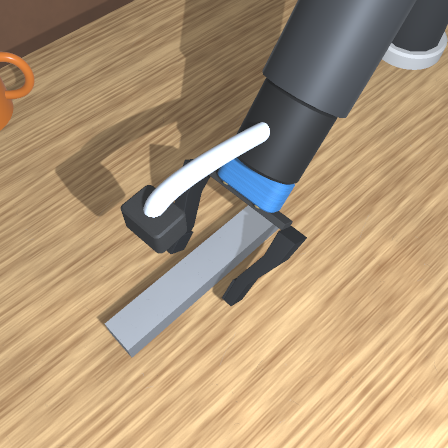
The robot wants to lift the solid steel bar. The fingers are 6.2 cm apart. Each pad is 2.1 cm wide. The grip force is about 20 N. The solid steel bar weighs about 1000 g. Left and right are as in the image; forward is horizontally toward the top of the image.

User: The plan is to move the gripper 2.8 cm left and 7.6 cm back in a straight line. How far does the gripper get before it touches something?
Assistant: About 2.5 cm
